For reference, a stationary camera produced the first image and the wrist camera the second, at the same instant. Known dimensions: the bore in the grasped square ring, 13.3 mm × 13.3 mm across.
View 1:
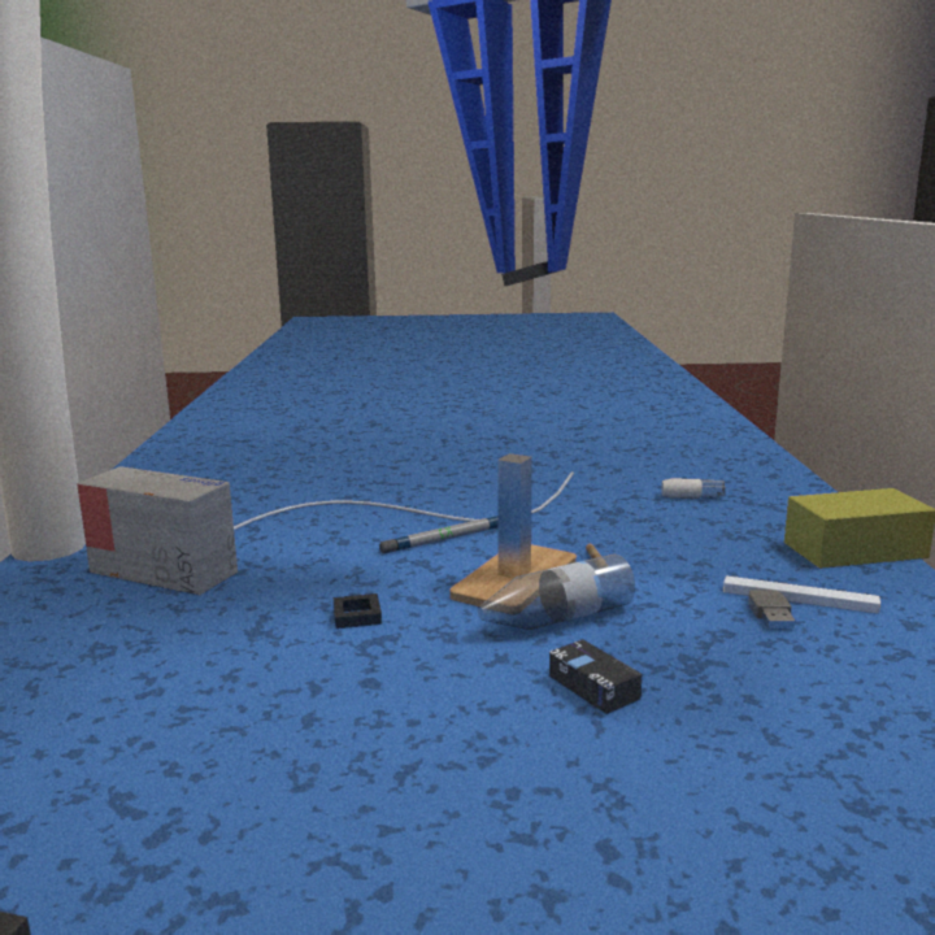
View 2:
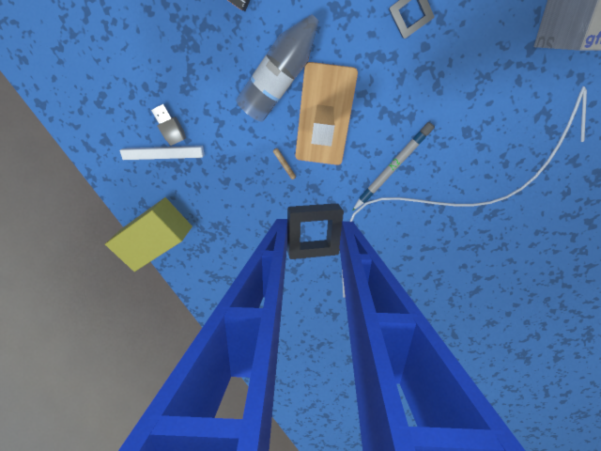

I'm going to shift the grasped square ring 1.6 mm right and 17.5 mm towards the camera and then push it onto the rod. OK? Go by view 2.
No. Swing the grasped square ring's back end 16° left, pivoting on its leading end. Roll it 5° clockwise, as seen from its back end. Then make that move, and guide it straight on.

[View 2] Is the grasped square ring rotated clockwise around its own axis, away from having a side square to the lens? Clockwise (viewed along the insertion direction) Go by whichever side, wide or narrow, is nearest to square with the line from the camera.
Yes

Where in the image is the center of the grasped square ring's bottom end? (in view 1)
[532, 279]

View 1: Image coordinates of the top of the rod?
[514, 458]

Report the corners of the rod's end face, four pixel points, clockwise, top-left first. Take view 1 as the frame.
[497, 459], [509, 453], [532, 456], [520, 463]

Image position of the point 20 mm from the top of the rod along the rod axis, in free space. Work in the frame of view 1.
[515, 420]

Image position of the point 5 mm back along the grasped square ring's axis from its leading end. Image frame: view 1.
[530, 269]

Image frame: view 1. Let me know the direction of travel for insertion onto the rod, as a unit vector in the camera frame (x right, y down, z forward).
[0.01, 0.96, 0.29]

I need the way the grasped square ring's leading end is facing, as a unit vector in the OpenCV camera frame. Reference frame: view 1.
[0.26, 0.95, 0.17]

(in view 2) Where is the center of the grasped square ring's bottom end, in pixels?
[312, 227]

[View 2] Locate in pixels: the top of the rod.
[322, 134]

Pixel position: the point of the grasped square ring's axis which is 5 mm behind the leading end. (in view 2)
[315, 233]

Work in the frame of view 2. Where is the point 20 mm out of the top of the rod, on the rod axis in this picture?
[322, 143]

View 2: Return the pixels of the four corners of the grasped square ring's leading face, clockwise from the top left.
[287, 206], [339, 202], [335, 247], [286, 251]

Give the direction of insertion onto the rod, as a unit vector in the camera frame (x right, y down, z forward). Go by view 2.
[0.08, -0.50, 0.86]

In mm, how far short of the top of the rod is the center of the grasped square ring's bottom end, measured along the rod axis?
87.8 mm

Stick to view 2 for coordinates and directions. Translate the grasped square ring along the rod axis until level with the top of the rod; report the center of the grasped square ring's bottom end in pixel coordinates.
[318, 161]

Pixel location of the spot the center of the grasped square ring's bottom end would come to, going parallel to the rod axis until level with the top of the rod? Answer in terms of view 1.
[531, 449]

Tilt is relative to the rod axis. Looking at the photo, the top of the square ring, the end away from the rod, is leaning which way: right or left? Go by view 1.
left

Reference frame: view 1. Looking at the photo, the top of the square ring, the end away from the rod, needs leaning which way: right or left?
right
